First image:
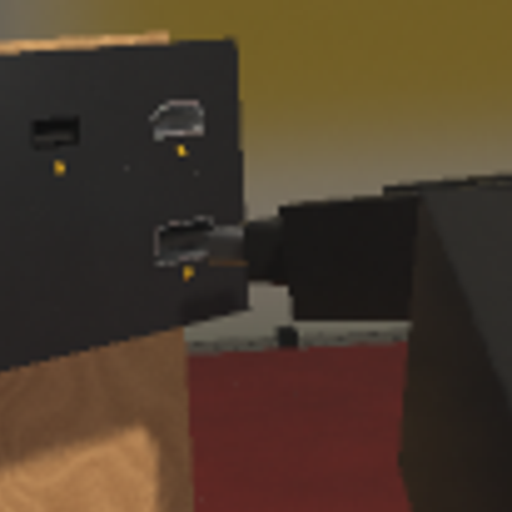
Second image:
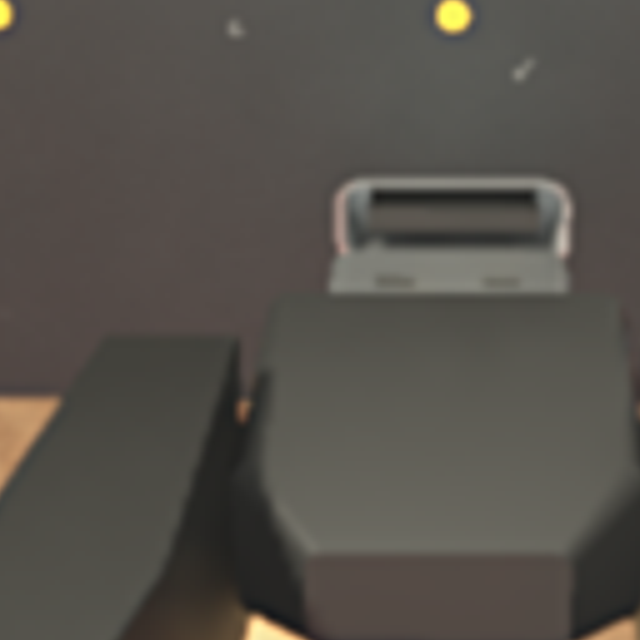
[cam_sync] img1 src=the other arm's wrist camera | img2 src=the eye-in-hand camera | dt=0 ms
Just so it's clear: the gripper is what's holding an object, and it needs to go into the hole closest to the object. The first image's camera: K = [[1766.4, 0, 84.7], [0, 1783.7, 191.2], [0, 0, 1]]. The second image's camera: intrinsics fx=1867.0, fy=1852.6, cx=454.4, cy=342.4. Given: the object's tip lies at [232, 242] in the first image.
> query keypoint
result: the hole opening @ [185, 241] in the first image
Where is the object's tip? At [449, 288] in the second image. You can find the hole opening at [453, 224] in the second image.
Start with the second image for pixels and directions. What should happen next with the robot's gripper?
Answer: It's lined up and straight, so slide it straight in.
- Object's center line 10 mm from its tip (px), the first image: [275, 244]
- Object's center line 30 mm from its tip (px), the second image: [441, 509]
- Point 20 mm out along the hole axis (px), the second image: [449, 341]
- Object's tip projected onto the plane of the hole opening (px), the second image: [451, 222]
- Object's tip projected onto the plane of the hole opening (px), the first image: [184, 240]
